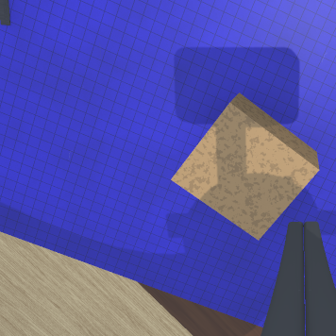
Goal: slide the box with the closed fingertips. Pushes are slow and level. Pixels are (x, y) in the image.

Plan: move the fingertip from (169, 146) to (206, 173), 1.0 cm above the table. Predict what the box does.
It slides, and turns counterclockwise by about 20° (seen from above).
